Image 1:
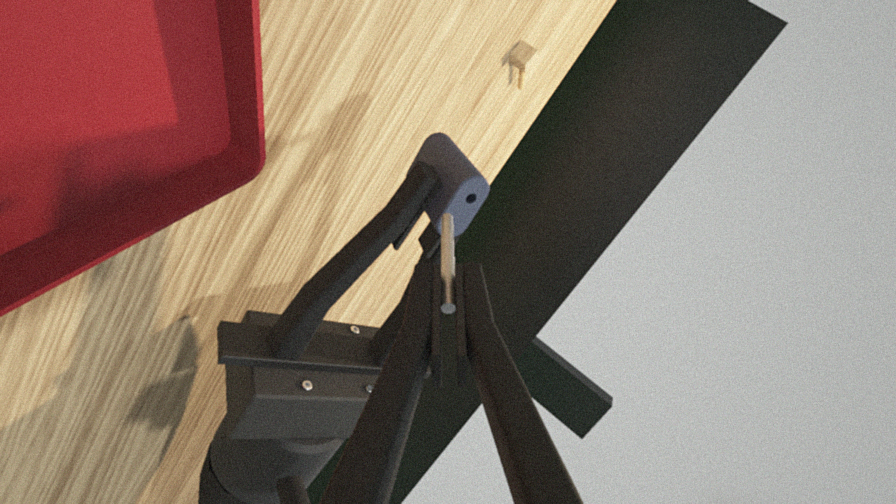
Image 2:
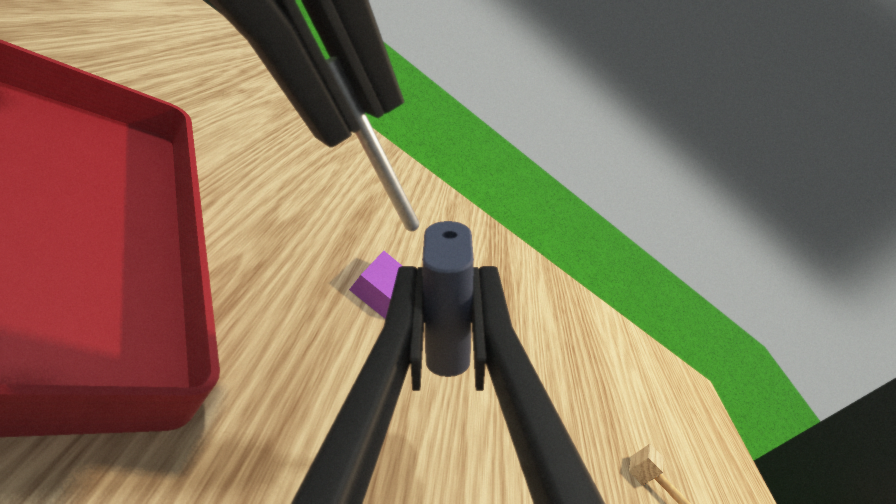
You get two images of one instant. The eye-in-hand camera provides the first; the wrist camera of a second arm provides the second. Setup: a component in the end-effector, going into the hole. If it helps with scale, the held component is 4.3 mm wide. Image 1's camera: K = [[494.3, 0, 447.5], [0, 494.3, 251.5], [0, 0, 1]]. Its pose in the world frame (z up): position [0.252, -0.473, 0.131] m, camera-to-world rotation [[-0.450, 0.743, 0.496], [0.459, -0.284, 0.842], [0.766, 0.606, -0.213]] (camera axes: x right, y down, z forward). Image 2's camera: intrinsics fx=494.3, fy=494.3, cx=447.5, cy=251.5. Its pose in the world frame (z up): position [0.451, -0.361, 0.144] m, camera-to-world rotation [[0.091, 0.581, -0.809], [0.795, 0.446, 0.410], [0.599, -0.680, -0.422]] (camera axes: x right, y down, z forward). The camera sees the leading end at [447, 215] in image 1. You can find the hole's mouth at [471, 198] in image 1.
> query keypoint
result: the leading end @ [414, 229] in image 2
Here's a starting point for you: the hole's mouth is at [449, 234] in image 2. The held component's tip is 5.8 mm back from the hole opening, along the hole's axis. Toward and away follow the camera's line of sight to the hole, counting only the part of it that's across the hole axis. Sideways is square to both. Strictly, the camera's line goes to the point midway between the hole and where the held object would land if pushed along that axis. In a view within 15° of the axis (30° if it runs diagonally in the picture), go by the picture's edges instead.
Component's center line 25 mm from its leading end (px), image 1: [447, 256]
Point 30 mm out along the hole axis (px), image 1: [506, 243]
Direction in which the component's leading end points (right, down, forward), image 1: [-0.01, -0.60, 0.80]
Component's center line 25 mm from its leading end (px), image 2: [376, 155]
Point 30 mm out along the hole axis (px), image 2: [450, 137]
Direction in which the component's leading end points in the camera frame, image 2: [0.34, 0.71, 0.61]
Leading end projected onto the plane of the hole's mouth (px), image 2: [415, 247]
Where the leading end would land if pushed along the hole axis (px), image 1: [441, 207]

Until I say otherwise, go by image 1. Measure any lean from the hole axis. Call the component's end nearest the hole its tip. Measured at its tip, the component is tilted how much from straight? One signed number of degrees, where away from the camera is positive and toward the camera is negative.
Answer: +14°

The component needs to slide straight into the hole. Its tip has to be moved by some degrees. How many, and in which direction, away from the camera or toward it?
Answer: 14 degrees, toward the camera.

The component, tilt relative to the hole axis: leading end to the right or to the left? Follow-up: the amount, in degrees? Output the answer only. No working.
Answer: Right, 17°

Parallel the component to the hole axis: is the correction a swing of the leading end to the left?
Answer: Yes

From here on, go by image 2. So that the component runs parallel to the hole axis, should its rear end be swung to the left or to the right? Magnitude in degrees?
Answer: Right, 20°
